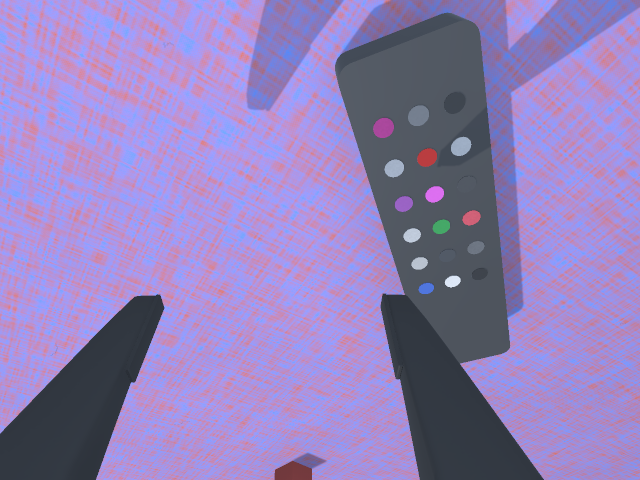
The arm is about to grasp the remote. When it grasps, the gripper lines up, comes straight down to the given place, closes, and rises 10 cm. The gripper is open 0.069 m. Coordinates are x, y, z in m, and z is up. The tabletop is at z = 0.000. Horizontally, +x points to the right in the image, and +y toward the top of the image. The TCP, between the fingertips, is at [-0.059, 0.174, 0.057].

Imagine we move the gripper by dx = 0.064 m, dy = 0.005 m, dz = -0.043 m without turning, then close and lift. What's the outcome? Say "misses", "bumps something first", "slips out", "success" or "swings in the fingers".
success
